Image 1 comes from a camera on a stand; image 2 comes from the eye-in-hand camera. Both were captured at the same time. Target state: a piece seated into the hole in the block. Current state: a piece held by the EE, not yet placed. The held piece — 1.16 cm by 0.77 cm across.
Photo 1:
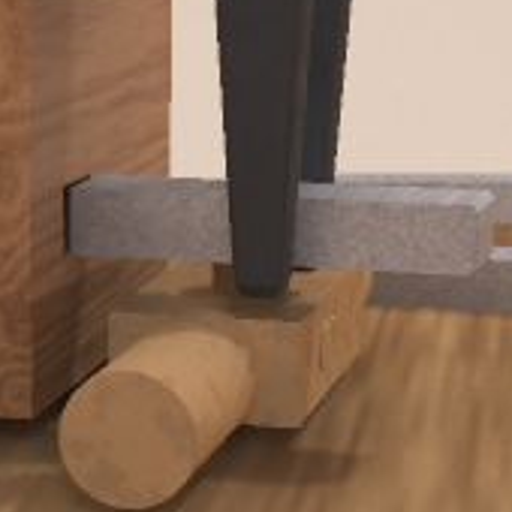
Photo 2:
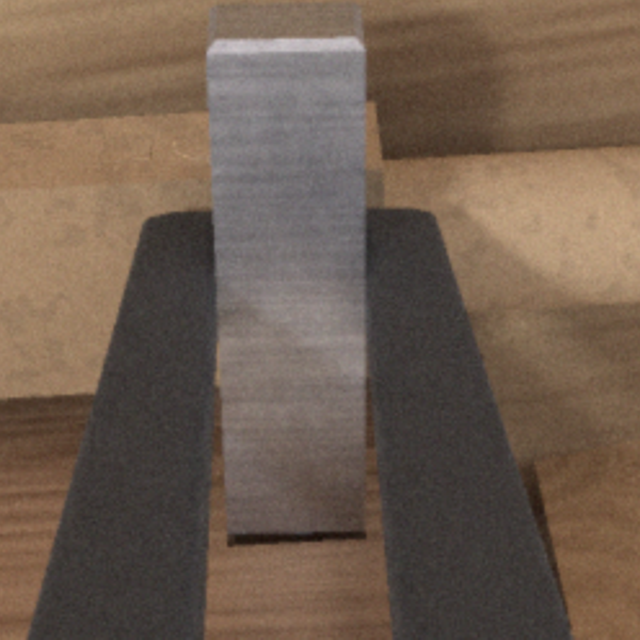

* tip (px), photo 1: (80, 213)
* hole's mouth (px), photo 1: (77, 213)
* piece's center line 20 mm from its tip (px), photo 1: (248, 221)
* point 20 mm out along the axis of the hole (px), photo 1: (246, 220)
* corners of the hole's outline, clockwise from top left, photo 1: (63, 186), (90, 172), (90, 239), (63, 255)
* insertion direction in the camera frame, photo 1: [-0.96, -0.06, 0.28]
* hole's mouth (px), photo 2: (295, 509)
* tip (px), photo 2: (295, 506)
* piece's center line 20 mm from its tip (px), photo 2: (291, 316)
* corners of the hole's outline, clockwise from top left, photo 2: (229, 482), (361, 474), (366, 538), (226, 546)
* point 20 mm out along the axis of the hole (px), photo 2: (279, 320)
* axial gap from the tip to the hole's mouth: 0.4 mm
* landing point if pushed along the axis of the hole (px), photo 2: (295, 509)
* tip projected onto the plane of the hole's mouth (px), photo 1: (77, 213)
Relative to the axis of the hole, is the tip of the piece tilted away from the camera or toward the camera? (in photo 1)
away
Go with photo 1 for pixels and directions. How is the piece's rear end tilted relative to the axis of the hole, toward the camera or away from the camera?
toward
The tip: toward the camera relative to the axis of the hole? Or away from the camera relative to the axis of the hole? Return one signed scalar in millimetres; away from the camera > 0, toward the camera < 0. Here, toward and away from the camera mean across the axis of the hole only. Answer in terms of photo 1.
0.0
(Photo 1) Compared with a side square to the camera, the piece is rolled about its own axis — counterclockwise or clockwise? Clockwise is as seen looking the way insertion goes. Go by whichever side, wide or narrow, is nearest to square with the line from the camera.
counterclockwise
